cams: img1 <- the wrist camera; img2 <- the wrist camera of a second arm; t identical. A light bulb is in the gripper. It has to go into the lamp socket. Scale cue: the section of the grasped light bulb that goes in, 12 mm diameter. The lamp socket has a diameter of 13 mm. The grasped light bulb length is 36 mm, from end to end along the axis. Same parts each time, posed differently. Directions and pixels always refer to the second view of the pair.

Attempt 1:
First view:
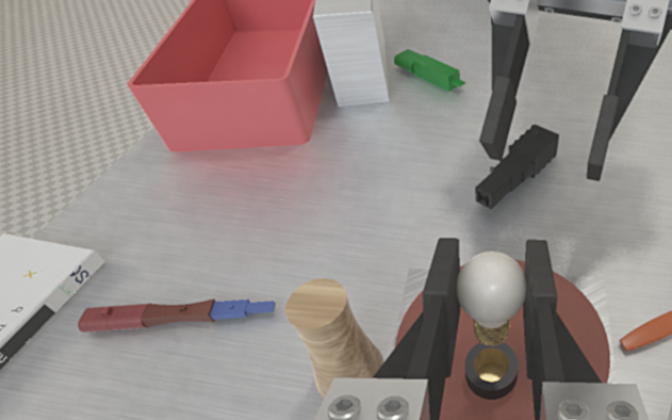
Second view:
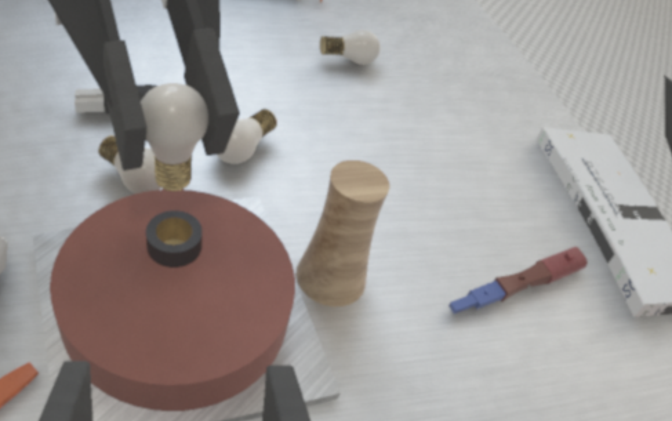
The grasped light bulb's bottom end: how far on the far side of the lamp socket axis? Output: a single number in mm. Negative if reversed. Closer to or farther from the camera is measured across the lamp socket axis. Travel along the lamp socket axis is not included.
0.0
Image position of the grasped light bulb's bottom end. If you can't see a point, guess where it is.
[173, 179]
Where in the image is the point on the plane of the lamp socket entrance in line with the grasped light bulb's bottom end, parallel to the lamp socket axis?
[174, 230]

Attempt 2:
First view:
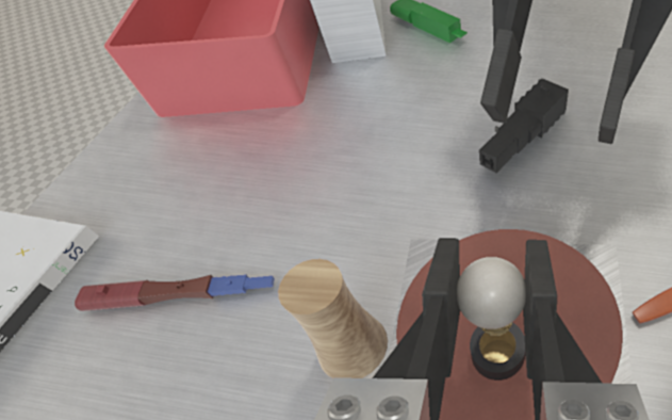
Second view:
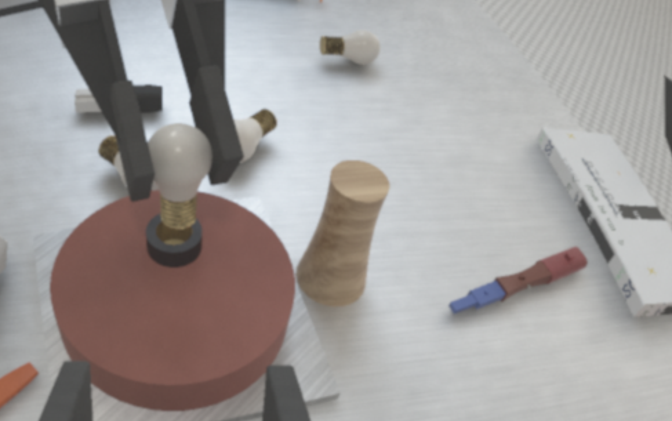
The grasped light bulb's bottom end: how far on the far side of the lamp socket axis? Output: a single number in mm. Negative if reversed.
-4.3
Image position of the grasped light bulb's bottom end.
[178, 218]
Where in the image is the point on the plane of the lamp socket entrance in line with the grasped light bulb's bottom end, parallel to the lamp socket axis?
[178, 239]

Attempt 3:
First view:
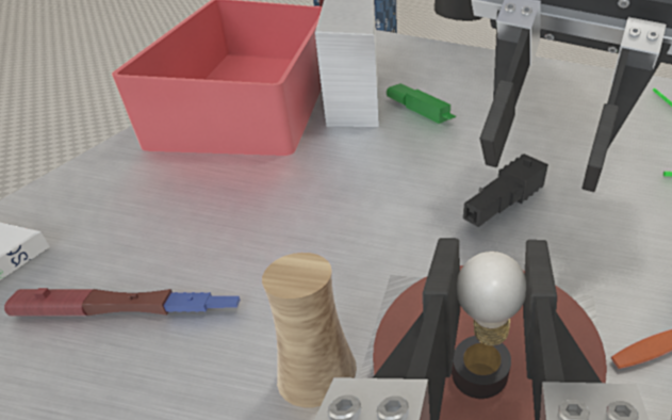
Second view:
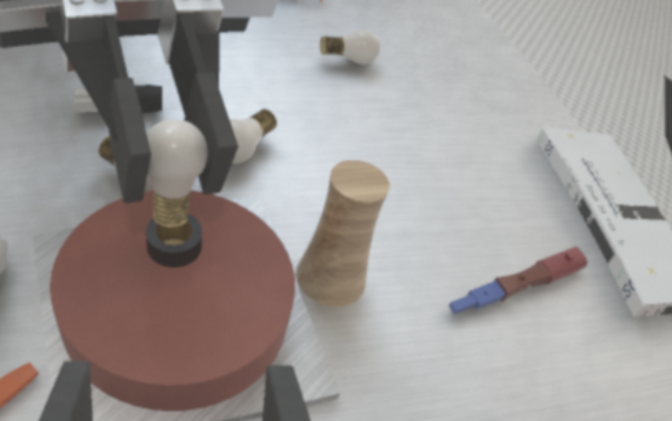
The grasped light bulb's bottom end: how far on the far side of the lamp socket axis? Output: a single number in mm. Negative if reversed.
-3.8
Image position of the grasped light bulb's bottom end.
[170, 217]
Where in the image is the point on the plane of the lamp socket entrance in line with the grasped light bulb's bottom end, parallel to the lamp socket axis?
[171, 239]

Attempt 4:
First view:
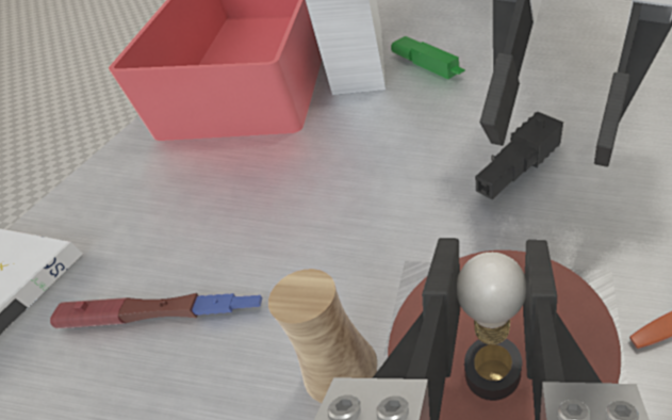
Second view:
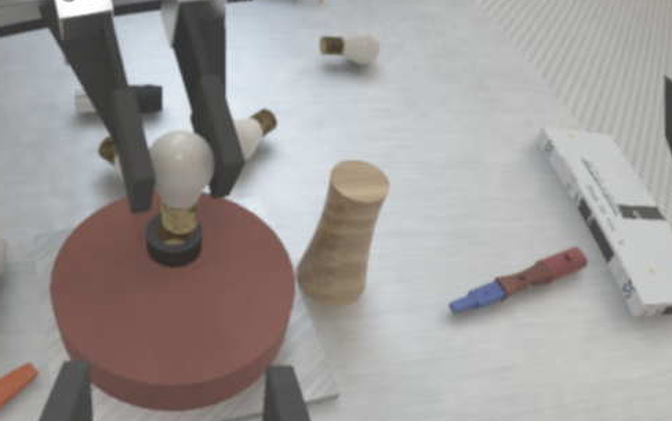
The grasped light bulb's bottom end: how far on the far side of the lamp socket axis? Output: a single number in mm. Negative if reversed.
-5.9
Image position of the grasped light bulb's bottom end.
[179, 221]
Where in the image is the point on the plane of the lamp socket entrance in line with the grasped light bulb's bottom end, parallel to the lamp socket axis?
[179, 243]
